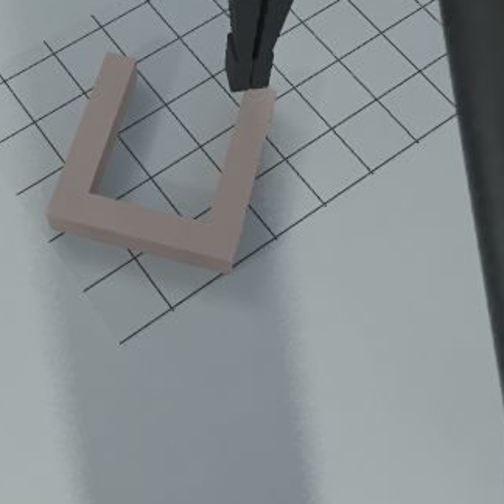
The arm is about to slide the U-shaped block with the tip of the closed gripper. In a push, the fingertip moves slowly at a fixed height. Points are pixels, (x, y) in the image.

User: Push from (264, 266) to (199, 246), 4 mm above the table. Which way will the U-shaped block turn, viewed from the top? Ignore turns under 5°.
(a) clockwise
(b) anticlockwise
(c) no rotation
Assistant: a
